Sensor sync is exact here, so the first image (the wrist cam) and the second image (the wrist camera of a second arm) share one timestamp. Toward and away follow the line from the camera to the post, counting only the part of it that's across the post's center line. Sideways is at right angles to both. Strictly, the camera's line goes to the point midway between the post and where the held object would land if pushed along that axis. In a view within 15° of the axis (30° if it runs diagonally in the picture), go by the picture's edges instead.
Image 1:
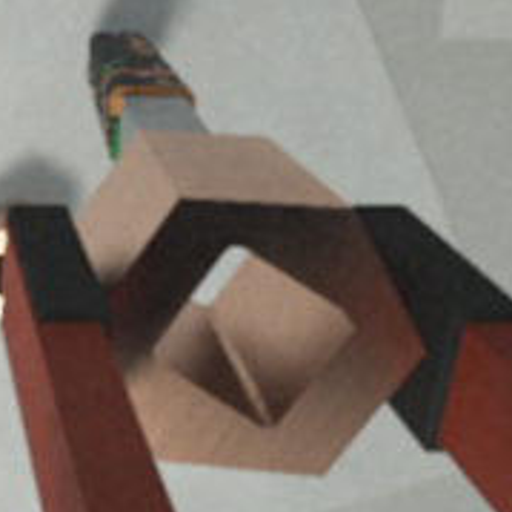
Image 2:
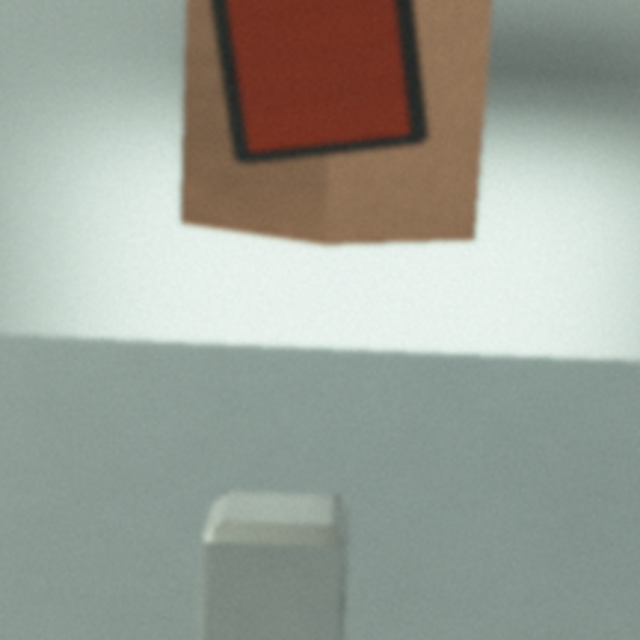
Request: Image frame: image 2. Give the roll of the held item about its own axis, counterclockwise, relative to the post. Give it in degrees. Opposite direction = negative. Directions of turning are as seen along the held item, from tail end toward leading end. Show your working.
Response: Across its leading end, its midline runs from x=205, y=203 to x=467, y=241
Matched to the post, that would run from x=176, y=213 to x=485, y=230
So it's rolled about 31° clockwise
Final answer: -31

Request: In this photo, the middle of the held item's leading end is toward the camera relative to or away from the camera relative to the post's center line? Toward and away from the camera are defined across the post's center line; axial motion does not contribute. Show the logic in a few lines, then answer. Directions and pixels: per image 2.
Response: Image 2: leading end at x=331, y=221, post at x=279, y=507
Image 1: leading end at x=192, y=236, post at x=193, y=206
Let g be the gap along the axis, d the offset away from image 2's camera, and s the offset to the right in image 2
s ≈ 3.6 mm
In image 2 it looks 25.5 mm out along the axis: 0.96 g + 0.26 d = 25.5
In image 1 it looks -1.6 mm across the axis (right is positive): -0.89 d + 0.46 s = -1.6
Solving: g = 25.6 mm, d = 3.7 mm
Final answer: Away
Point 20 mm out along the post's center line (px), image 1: x=216, y=251
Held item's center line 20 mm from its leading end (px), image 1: x=227, y=297
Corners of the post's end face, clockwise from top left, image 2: x=224, y=490, x=338, y=495, x=337, y=526, x=215, y=521
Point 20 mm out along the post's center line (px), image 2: x=287, y=286
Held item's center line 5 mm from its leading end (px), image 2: x=334, y=166
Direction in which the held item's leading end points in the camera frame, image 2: [-0.06, 0.98, 0.20]
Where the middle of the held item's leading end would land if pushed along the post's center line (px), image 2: x=319, y=498
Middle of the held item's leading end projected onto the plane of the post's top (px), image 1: x=167, y=181
